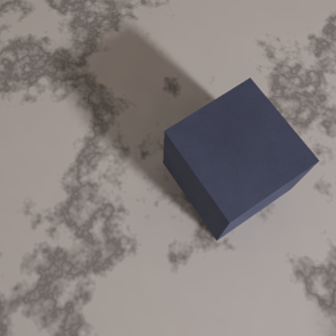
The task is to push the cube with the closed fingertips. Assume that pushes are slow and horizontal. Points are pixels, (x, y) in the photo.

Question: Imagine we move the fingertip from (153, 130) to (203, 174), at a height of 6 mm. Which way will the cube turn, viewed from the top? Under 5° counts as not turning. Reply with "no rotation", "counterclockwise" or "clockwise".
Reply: counterclockwise
